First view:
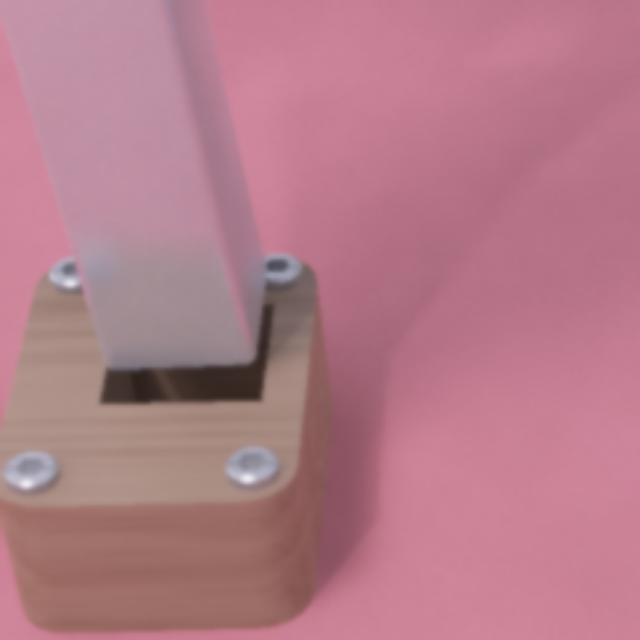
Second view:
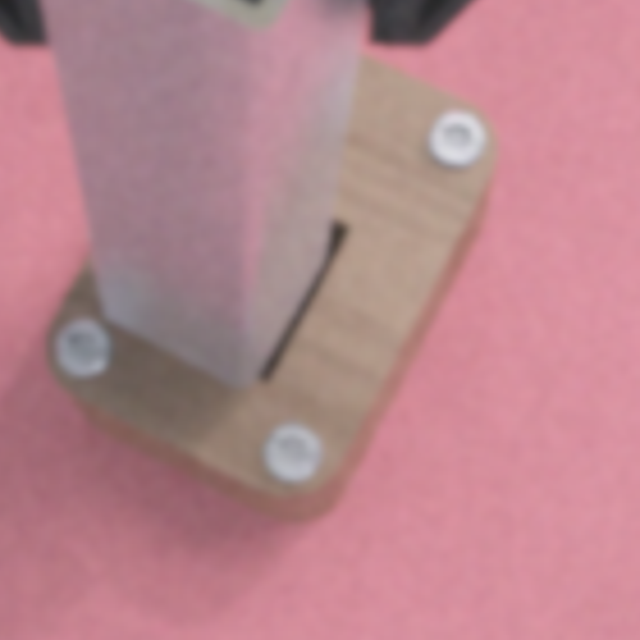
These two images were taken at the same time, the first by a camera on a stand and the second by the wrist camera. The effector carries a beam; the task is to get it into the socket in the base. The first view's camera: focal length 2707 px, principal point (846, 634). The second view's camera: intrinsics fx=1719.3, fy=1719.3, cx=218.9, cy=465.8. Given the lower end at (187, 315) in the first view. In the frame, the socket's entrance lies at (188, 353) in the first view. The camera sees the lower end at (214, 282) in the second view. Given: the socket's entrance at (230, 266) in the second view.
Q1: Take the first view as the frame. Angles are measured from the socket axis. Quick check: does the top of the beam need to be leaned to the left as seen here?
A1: No.

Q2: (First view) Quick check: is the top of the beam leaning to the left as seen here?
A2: Yes.

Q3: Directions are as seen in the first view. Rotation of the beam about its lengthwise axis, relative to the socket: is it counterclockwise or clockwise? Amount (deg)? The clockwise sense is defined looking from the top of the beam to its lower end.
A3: clockwise, 1°

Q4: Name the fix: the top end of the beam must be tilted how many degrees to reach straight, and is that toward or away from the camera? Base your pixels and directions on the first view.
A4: 5 degrees away from the camera

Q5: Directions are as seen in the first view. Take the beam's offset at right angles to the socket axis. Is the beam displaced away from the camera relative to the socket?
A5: Yes

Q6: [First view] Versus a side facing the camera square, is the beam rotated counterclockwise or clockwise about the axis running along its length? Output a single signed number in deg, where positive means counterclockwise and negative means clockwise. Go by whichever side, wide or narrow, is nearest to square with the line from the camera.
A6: -16
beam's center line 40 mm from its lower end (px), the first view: (124, 77)
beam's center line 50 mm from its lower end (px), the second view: (212, 90)
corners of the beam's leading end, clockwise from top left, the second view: (182, 174), (329, 252), (247, 394), (97, 313)
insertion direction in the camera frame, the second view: [0.09, 0.18, 0.98]
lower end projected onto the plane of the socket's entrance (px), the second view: (217, 291)
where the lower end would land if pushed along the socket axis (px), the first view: (191, 337)

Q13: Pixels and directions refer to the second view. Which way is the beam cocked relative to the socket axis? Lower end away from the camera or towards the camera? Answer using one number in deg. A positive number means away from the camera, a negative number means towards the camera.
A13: -2

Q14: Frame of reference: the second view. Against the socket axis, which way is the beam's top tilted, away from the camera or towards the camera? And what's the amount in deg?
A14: away, 2°

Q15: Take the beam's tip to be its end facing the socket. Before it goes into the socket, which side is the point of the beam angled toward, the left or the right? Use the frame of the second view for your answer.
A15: It's angled toward the left.

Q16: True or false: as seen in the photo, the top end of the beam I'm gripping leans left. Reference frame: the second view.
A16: False
